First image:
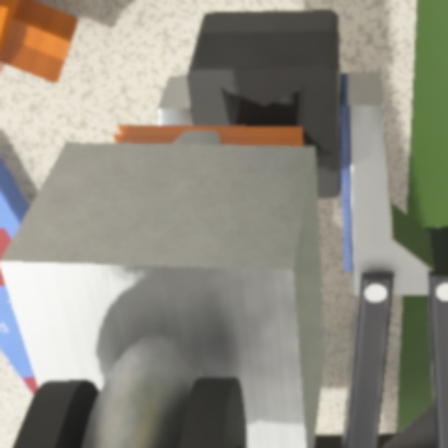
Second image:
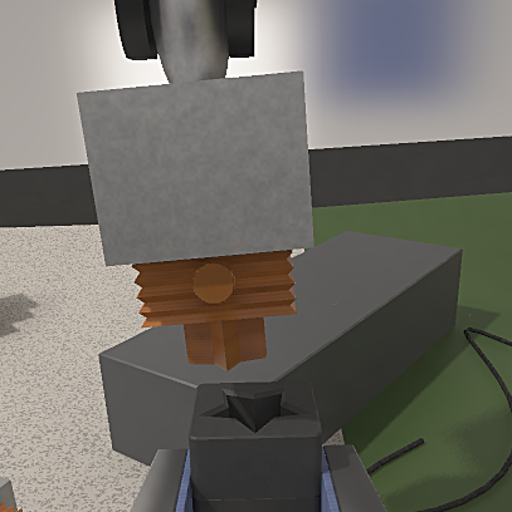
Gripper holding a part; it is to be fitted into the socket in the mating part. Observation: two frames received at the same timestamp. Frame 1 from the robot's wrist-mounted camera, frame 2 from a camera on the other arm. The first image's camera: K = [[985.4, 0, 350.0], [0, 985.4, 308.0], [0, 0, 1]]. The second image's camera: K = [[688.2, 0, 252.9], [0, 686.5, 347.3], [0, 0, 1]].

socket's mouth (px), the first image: (267, 137)
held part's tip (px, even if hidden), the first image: (232, 166)
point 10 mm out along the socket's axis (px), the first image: (263, 166)
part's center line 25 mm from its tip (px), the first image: (206, 253)
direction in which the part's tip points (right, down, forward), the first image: [0.07, -0.65, 0.76]
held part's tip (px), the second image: (228, 356)
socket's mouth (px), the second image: (254, 406)
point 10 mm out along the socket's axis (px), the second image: (253, 362)
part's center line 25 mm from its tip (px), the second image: (215, 238)
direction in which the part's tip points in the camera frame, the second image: [0.09, 0.93, 0.35]
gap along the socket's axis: 11.2 mm
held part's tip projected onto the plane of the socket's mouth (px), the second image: (230, 405)
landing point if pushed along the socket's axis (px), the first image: (237, 133)
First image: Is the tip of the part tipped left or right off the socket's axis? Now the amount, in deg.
4 degrees right
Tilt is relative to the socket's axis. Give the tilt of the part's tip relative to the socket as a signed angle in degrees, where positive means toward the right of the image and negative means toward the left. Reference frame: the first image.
+4°
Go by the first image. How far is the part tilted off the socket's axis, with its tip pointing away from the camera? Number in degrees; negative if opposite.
-1
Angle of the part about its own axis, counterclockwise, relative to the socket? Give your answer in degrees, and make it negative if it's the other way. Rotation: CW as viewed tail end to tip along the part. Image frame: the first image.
0
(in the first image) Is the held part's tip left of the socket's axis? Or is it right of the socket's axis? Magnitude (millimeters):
5.3 mm left
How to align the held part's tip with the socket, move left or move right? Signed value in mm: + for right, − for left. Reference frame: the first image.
5.3
